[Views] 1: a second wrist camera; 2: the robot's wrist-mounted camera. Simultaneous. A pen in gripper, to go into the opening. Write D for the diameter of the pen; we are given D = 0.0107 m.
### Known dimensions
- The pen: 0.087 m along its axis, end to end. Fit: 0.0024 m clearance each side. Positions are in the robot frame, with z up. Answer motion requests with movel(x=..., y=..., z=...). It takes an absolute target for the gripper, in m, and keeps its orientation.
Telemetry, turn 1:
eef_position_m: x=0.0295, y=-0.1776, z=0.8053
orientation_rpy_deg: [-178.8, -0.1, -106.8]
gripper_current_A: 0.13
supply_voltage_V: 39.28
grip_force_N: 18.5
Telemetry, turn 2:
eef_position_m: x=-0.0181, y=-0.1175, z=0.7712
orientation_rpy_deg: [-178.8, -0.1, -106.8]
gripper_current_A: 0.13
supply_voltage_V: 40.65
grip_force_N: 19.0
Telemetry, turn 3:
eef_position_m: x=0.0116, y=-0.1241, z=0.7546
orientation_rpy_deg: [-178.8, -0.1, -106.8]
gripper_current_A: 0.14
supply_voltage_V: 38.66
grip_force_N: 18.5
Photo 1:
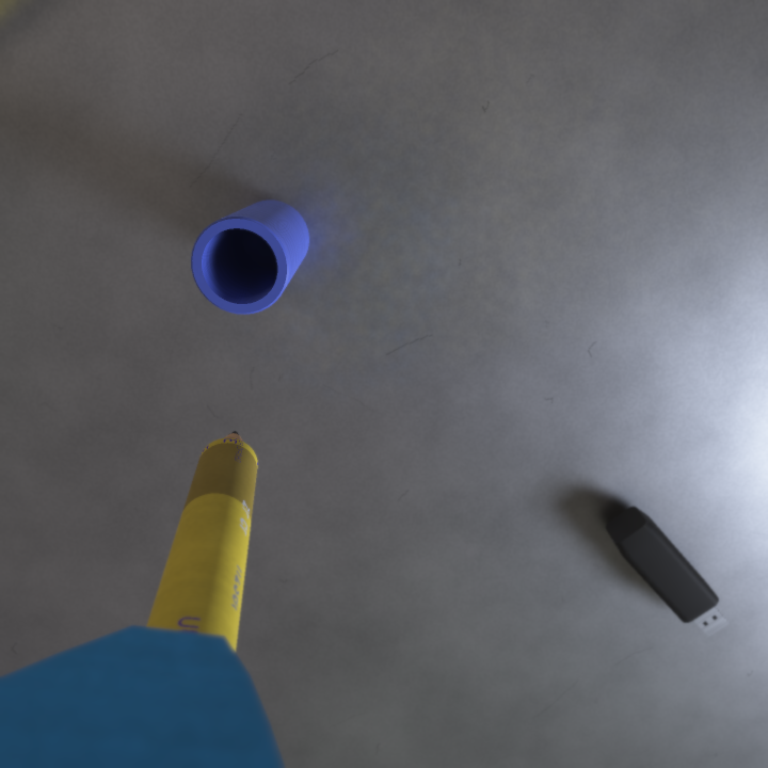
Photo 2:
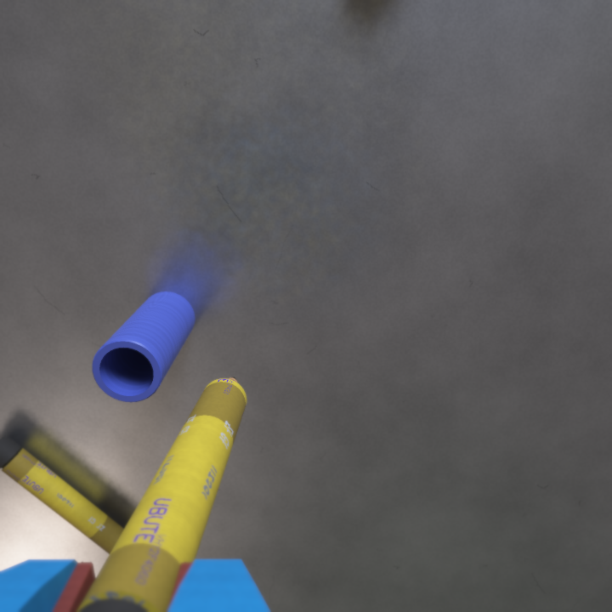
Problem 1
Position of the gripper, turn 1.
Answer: x=0.0295, y=-0.1776, z=0.8053

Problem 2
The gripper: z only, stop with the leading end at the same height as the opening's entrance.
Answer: movel(x=0.0116, y=-0.1241, z=0.7442)
